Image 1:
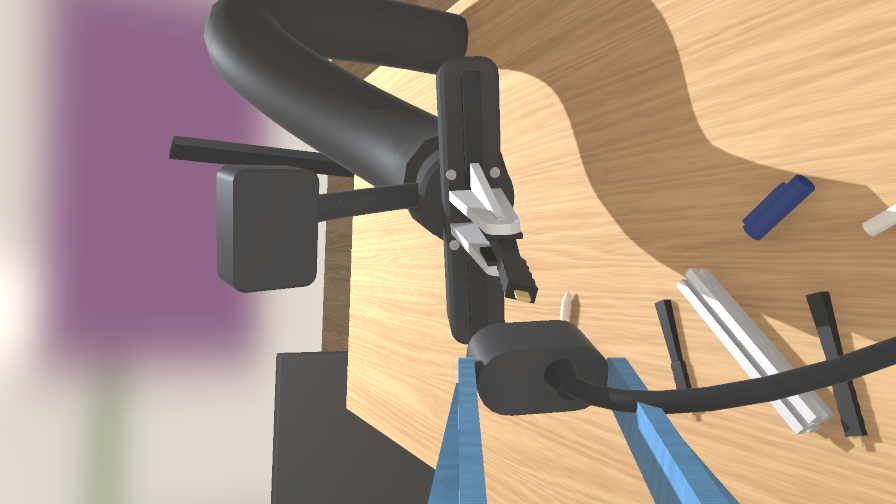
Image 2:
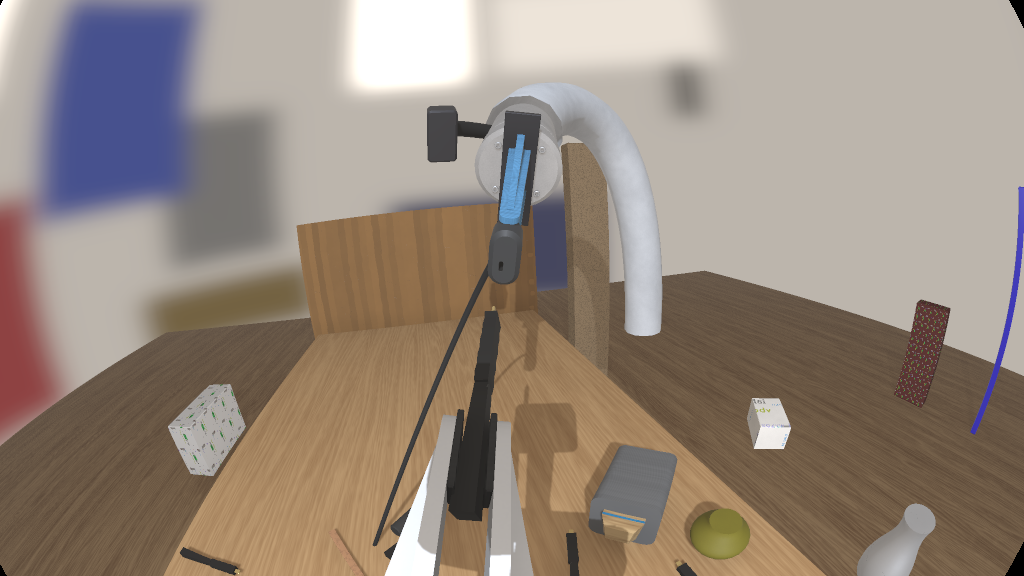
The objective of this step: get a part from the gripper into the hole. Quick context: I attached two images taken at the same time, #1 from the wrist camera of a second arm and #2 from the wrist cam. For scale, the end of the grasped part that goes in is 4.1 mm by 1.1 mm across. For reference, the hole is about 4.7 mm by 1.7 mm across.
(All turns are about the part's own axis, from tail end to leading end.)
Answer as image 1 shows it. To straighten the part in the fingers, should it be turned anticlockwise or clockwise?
Anticlockwise
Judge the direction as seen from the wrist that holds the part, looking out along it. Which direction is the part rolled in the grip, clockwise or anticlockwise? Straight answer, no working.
Anticlockwise
